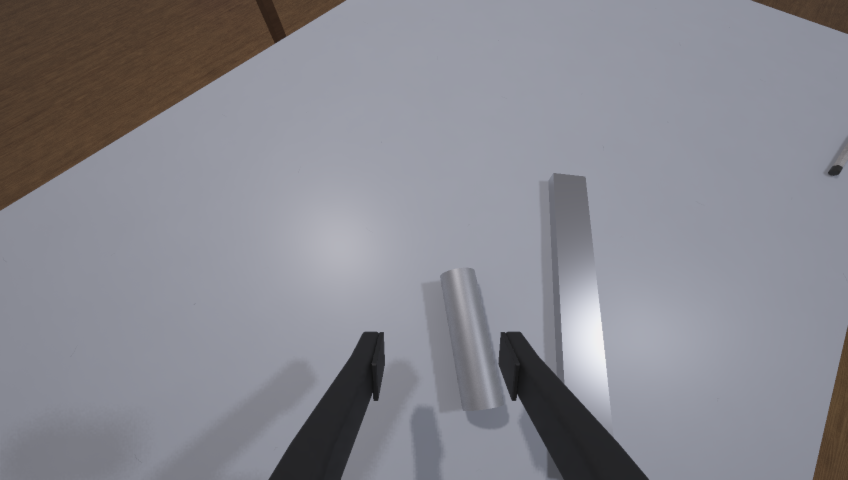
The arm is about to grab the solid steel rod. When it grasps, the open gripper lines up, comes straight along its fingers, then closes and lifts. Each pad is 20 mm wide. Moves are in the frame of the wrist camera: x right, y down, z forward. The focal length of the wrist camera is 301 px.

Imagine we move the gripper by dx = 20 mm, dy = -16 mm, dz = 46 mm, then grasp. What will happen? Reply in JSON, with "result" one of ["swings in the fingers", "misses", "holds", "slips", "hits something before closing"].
{"result": "misses"}

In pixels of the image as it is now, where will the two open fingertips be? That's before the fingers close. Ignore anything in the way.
(423, 299) and (512, 299)

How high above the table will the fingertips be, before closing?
38 mm
